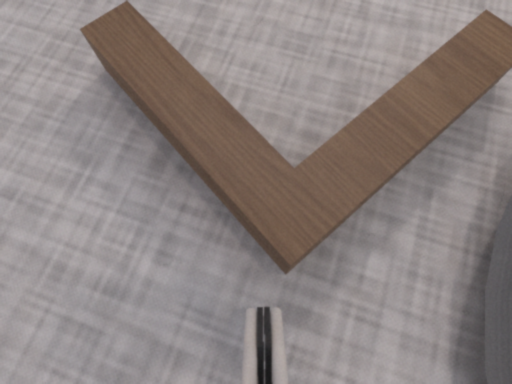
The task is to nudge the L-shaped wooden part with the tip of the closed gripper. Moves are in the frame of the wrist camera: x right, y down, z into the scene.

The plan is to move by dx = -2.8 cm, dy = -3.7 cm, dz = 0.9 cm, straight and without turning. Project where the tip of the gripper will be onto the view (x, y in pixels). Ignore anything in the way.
(181, 212)

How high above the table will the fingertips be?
1.9 cm

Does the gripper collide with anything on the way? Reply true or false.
false
